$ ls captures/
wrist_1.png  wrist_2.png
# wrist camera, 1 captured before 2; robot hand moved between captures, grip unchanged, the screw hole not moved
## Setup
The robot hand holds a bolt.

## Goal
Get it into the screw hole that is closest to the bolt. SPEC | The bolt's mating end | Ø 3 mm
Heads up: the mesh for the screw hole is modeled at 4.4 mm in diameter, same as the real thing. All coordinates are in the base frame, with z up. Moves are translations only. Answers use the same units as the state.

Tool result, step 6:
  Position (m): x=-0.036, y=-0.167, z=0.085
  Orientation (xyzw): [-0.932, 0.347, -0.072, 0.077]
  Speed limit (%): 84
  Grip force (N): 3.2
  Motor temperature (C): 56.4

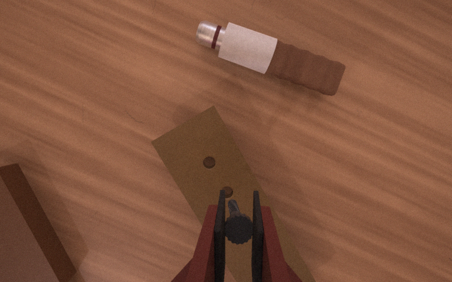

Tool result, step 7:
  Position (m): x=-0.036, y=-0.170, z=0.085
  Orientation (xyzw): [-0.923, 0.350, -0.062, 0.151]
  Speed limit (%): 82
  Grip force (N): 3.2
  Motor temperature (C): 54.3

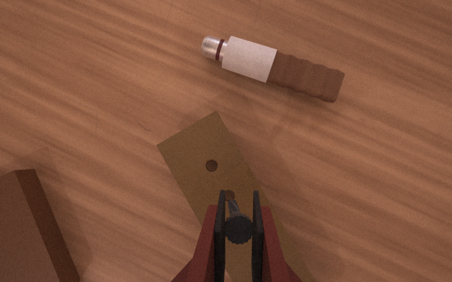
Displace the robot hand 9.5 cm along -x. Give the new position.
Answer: x=-0.131, y=-0.170, z=0.085
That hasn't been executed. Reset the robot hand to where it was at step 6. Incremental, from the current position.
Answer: x=0.000, y=0.003, z=0.000
